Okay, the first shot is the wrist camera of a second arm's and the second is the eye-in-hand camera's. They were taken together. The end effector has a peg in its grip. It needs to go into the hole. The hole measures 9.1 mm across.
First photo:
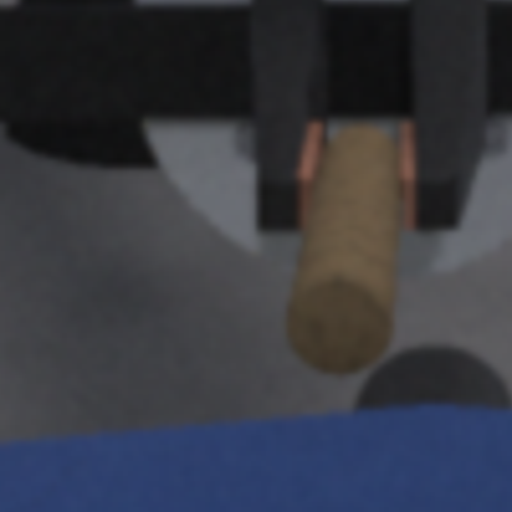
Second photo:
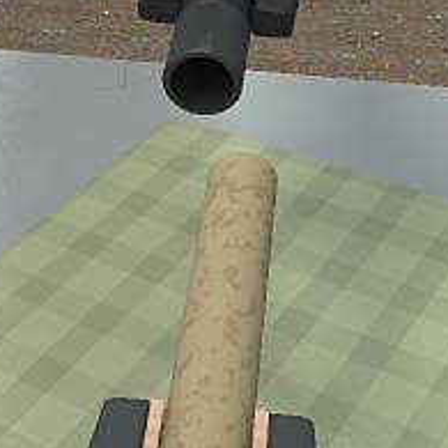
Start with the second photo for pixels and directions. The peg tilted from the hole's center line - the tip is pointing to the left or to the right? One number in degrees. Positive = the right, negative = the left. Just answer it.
0

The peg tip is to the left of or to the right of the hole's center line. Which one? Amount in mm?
7.6 mm right

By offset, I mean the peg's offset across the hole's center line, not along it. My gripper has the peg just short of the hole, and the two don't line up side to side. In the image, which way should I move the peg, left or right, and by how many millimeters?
Left, 7.6 mm
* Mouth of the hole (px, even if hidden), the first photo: [434, 420]
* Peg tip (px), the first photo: [339, 325]
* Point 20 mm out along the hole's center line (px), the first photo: [433, 331]
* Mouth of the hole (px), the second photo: [202, 83]
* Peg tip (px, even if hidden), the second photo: [243, 176]
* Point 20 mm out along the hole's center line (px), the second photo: [183, 171]
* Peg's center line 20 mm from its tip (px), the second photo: [227, 287]
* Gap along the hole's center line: 20.1 mm
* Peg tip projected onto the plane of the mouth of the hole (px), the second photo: [255, 87]
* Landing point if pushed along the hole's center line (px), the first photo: [327, 414]
